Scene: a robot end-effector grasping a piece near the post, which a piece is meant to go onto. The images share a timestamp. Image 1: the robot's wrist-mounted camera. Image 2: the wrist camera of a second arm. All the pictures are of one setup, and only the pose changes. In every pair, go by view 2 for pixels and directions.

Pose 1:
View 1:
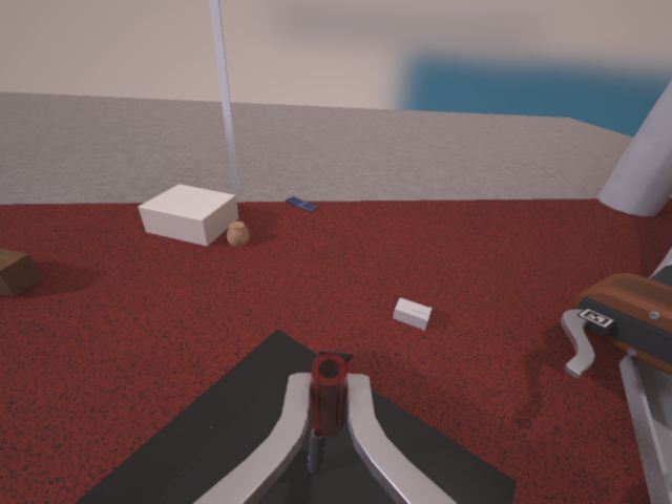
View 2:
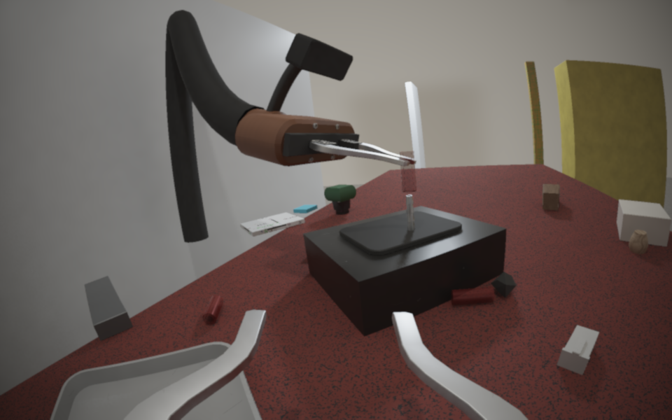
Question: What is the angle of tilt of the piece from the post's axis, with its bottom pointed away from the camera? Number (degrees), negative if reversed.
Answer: -3
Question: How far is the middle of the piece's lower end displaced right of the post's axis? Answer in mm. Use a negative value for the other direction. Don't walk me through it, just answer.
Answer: 0
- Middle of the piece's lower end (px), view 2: [409, 191]

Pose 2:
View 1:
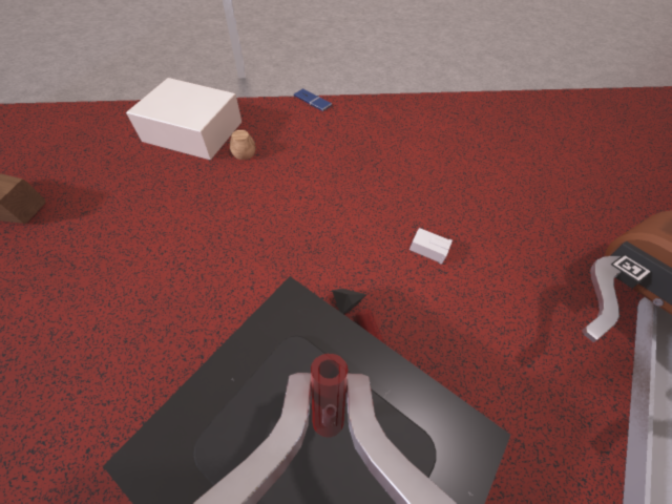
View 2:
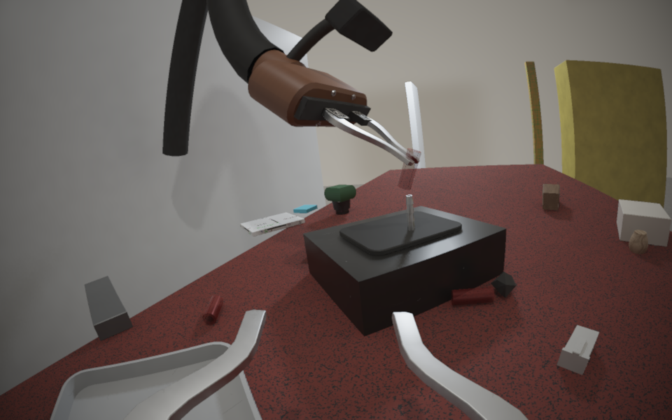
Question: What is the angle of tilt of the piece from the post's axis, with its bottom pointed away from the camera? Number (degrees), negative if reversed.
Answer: 6
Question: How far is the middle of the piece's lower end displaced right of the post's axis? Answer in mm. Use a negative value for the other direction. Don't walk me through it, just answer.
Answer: -4
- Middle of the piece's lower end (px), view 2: [403, 187]

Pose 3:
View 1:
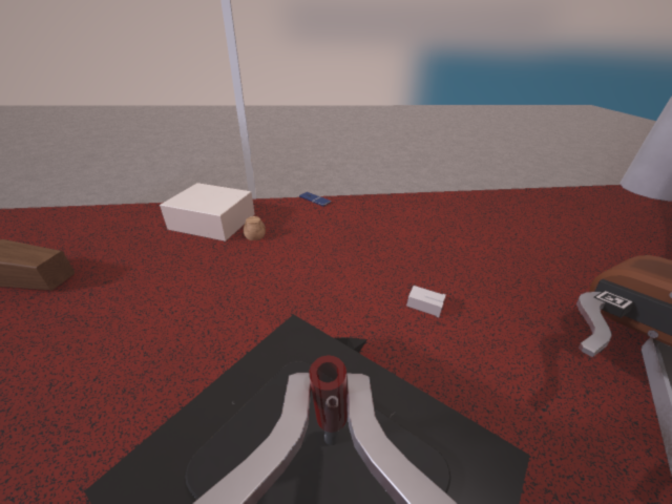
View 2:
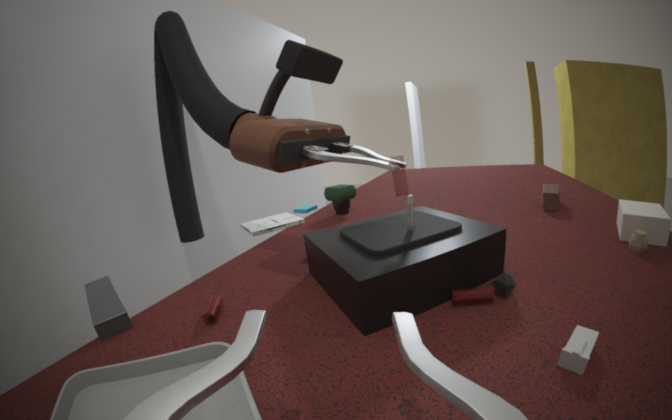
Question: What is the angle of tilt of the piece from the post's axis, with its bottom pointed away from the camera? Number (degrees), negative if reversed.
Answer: -5
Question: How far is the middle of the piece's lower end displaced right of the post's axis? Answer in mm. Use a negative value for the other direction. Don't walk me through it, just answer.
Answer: -6
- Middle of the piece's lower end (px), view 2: [402, 194]
